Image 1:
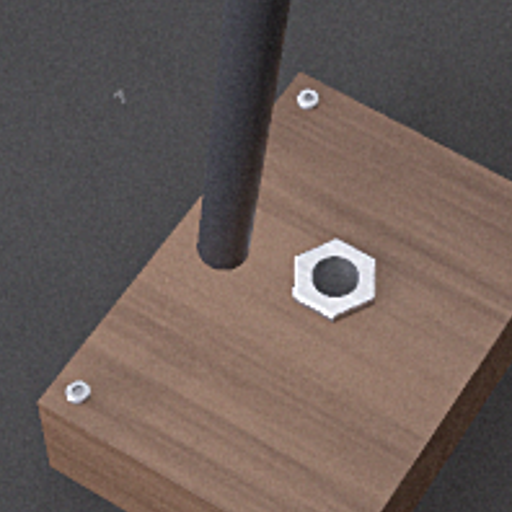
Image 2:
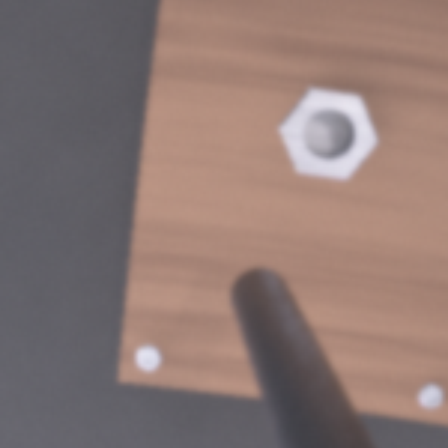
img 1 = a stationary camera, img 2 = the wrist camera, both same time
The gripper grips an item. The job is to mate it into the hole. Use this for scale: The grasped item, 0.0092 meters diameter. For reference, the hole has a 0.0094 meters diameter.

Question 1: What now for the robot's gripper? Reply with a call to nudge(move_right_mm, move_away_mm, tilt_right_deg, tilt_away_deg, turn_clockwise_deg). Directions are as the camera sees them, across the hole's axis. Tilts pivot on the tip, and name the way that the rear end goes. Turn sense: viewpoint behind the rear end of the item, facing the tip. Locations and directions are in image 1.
nudge(20.5, 16.3, -5, 5, 0)
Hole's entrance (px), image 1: (335, 276)
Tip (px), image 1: (223, 246)
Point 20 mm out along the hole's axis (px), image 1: (338, 220)
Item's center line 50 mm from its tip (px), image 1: (244, 96)
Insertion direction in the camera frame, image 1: [-0.04, 0.51, 0.86]
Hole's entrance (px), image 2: (329, 134)
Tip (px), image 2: (259, 296)
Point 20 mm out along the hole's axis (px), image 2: (336, 140)
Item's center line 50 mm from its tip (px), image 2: (306, 405)
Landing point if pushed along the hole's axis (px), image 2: (261, 258)
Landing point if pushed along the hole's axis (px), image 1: (226, 348)
